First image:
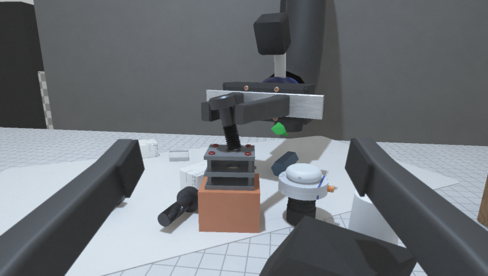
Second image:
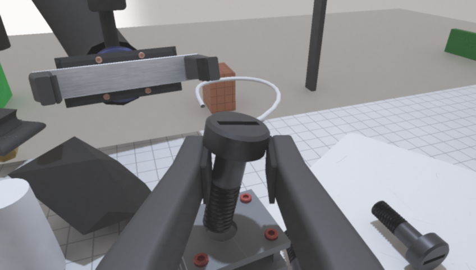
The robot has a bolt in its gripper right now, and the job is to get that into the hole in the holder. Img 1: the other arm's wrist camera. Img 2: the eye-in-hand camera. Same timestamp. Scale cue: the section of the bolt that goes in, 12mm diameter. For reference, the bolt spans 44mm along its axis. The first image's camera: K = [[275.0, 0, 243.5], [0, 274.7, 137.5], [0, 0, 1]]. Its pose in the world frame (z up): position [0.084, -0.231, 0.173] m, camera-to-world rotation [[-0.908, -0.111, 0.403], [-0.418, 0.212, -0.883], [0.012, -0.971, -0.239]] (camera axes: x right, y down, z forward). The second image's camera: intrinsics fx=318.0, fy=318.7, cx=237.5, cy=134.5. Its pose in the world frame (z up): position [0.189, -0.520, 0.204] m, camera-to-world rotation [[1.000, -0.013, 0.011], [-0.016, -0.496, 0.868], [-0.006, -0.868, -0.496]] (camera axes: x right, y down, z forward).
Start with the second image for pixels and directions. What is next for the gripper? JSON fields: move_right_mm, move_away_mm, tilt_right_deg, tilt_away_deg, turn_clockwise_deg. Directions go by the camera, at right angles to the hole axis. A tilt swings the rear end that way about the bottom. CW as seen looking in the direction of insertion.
{"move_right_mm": 1.8, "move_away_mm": -1.4, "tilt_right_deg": -12, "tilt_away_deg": -4, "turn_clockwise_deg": 0}
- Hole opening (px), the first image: [233, 150]
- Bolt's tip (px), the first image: [234, 148]
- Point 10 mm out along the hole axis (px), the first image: [233, 138]
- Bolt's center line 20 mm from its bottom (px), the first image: [229, 125]
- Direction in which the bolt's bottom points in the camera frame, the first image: [0.21, 0.95, 0.22]
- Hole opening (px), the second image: [221, 228]
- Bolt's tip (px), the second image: [216, 223]
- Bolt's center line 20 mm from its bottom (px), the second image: [225, 182]
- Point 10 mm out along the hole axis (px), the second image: [220, 210]
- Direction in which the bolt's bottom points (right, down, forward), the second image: [-0.20, 0.89, 0.41]
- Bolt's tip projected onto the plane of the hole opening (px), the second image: [216, 226]
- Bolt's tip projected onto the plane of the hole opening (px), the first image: [234, 150]
